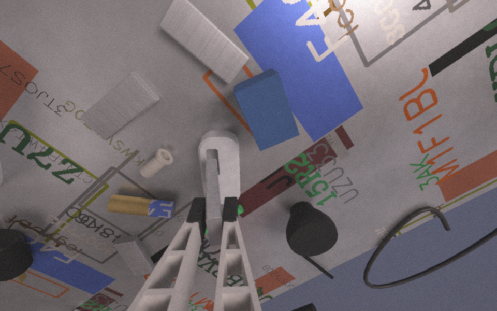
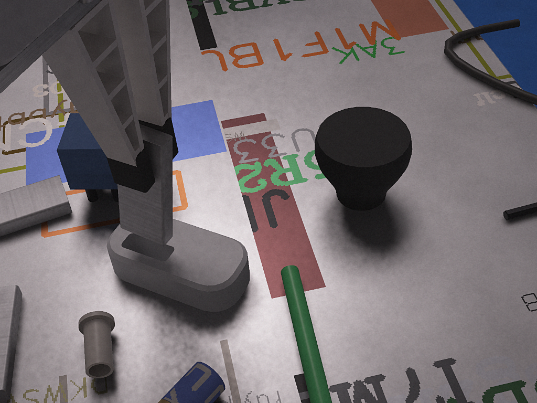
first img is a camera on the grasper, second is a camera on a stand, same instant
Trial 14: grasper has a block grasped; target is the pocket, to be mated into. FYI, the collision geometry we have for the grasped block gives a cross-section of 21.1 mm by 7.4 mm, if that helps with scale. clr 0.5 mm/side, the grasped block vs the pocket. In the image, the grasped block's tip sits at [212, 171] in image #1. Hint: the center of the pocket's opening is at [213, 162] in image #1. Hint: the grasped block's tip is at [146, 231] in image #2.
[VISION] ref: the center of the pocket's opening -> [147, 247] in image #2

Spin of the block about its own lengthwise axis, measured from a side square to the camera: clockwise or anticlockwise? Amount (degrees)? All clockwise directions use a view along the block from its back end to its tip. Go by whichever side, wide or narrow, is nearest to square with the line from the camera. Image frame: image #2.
clockwise, 34.1°
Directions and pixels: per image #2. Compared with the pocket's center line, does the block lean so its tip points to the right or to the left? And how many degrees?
left, 8.7°
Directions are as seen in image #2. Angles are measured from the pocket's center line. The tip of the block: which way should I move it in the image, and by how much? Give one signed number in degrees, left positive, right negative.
-8.7°
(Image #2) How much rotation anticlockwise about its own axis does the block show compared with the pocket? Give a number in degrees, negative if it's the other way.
0.0
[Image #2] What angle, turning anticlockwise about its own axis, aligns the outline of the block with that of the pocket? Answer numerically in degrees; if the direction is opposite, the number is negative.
0.0
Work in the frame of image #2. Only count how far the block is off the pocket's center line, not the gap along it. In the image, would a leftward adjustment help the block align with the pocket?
Yes
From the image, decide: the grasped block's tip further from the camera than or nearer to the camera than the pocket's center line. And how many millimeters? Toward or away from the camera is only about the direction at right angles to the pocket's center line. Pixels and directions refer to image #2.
nearer, 0.6 mm
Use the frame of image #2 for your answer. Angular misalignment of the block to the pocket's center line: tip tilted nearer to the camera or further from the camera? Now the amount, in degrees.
nearer, 1.4°
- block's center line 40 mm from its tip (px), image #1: [214, 217]
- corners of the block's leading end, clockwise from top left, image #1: [205, 159], [216, 158], [218, 182], [208, 183]
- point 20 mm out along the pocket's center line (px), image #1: [210, 178]
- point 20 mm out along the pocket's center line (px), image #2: [139, 213]
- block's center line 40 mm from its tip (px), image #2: [143, 152]
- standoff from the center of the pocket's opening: 9.8 mm
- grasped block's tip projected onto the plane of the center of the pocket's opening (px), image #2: [150, 247]
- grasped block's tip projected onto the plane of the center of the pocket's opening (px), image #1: [213, 164]
